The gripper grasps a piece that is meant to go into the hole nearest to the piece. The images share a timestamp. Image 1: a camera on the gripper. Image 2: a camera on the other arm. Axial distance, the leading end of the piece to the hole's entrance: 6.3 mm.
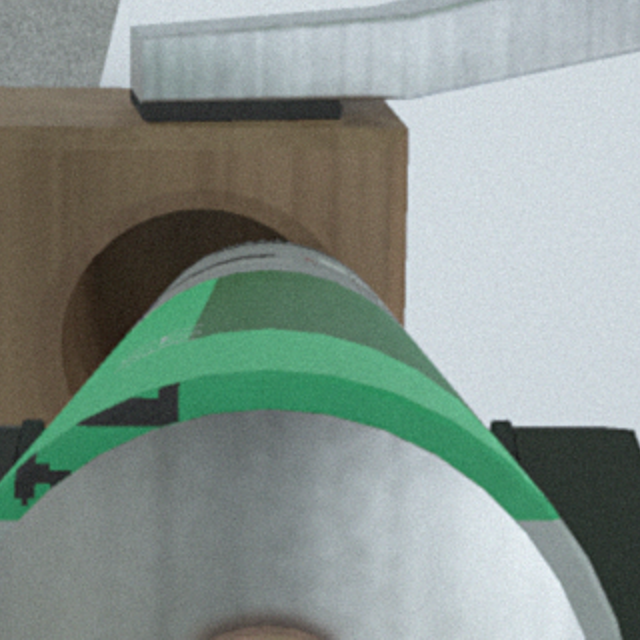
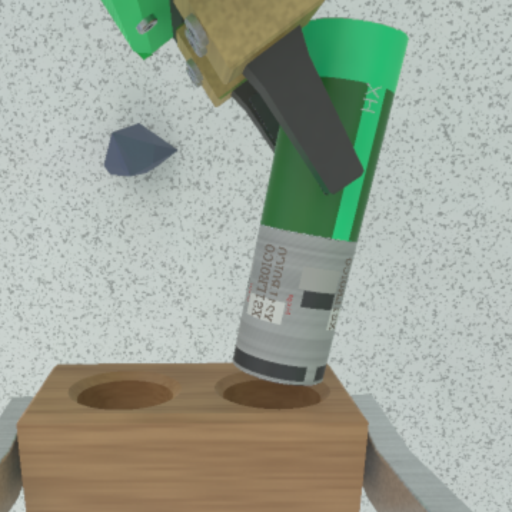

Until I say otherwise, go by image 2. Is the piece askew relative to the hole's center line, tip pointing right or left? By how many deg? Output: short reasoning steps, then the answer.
Tip at (276, 370)
50 mm back along its center line: (329, 140)
If it were straight, that would be at (287, 137)
The difference has a component of 42.5 px right
At about 5.01 px/mm, that's 42.5 / 5.01 = 8.5 mm
Its rear end leans asin(8.5 / 50) = 10° that way, so its tip points left
Answer: Left, 10°
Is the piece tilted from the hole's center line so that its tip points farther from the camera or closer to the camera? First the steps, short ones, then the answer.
If it were straight, the piece would be seen about 72° from end-on
It's seen about 75° from end-on
Its rear end leans 75 - 72 = 3° farther from the camera, so its tip points closer to the camera
Answer: Closer
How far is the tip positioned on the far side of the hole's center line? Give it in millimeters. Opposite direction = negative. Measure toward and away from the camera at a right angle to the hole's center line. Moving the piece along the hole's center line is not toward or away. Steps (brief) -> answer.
Image 2: tip at (276, 370), hole at (271, 388)
Image 1: tip at (269, 373), hole at (199, 352)
Let g be the gap along the axis, d the offset away from image 2's camera, and s the offset to the right in image 2
s ≈ 1.1 mm
In image 2 it looks 4.1 mm out along the axis: 0.94 g + 0.34 d = 4.1
In image 1 it looks 5.6 mm across the axis (right is positive): -1.0 d + 0.06 s = 5.6
Solving: g = 6.4 mm, d = -5.5 mm
Answer: -5.5
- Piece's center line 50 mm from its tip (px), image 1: (267, 553)
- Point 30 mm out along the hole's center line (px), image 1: (185, 504)
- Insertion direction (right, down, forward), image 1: [-0.06, -0.08, 1.00]
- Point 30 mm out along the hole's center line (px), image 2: (276, 263)
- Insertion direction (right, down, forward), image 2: [0.02, 0.94, 0.34]
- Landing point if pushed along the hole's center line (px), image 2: (275, 396)
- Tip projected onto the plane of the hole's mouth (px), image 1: (267, 349)
